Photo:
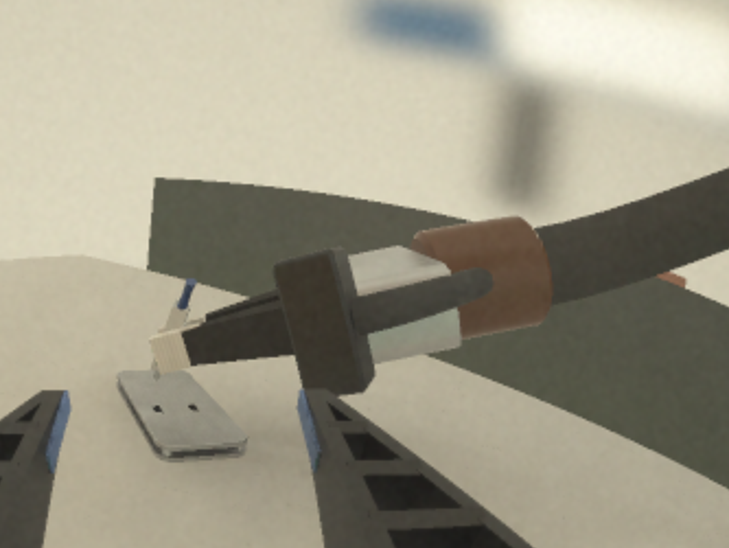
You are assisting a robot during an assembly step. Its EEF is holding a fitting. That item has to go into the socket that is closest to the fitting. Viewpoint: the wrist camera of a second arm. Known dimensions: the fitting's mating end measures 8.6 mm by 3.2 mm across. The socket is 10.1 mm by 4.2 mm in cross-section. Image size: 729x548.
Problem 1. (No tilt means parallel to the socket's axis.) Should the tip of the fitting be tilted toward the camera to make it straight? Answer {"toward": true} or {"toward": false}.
{"toward": true}

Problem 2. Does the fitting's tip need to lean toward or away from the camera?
It needs to lean toward the camera.

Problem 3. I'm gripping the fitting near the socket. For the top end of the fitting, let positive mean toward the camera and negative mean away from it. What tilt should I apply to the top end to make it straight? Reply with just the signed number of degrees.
-12

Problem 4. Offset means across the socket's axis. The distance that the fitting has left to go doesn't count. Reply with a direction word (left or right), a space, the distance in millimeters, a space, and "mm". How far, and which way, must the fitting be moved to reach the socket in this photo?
right 1.8 mm

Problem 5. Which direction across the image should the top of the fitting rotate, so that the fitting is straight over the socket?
Left

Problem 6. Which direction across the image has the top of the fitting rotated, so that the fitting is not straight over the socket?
Right

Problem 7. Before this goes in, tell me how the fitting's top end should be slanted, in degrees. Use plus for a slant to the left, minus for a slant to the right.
+13°
